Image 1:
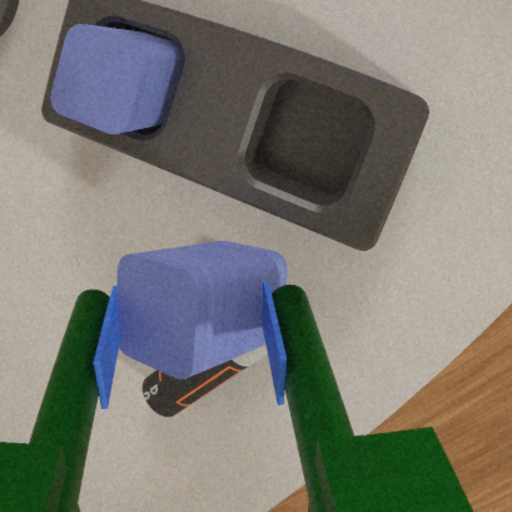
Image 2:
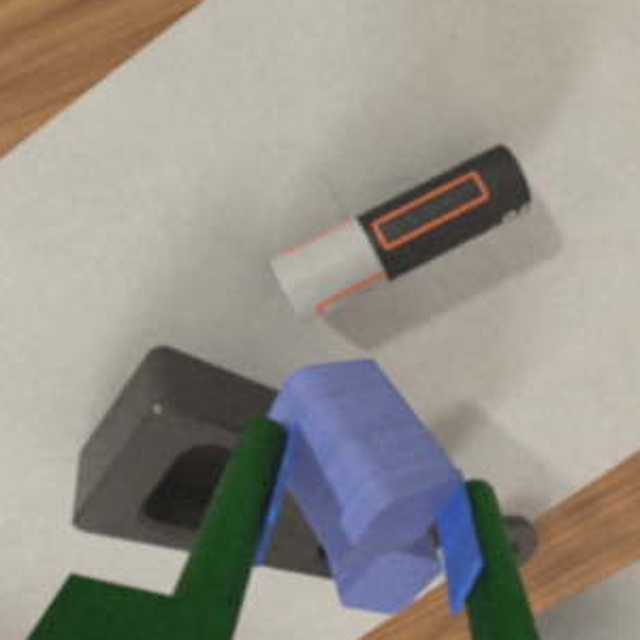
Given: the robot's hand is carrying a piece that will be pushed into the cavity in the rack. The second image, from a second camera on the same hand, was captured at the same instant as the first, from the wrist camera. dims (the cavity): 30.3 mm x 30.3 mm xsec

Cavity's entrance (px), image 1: [304, 143]
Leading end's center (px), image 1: [245, 290]
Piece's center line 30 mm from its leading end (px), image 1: [172, 310]
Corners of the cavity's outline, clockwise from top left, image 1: [271, 72], [376, 111], [336, 214], [236, 174]
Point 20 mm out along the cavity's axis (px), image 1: [290, 152]
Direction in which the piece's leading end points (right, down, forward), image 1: [0.59, -0.05, 0.81]
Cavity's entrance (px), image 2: [218, 497]
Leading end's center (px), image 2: [319, 400]
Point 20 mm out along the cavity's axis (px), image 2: [225, 557]
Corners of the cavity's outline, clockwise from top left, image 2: [195, 441], [297, 473], [237, 544], [134, 522]
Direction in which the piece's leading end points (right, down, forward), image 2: [-0.57, -0.69, 0.45]
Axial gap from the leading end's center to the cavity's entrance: 7.9 mm
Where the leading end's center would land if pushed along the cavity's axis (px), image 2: [312, 380]
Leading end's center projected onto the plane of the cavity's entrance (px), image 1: [252, 281]
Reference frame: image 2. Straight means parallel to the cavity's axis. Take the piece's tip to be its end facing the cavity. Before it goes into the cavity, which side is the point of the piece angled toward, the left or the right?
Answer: It's angled toward the left.
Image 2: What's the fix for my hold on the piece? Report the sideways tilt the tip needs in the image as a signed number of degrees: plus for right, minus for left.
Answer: 15°
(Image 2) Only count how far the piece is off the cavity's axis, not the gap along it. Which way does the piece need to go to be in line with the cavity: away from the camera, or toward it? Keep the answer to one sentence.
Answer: It needs to go away from the camera.
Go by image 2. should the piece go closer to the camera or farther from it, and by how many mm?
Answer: farther from the camera, 32.5 mm
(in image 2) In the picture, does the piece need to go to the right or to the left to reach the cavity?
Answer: It needs to go to the left.
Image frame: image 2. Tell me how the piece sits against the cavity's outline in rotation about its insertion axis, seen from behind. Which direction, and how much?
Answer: Counterclockwise, 18 degrees
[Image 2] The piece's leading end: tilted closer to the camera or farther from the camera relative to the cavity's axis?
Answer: Closer
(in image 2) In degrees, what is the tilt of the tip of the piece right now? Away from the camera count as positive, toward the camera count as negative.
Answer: -16°
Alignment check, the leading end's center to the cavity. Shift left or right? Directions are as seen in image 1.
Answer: Right
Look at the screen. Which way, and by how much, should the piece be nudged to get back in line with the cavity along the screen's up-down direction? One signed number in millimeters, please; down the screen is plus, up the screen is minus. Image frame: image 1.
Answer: -41.1 mm
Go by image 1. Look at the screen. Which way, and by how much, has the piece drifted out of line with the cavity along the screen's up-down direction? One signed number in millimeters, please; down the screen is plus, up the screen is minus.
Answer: +41.1 mm
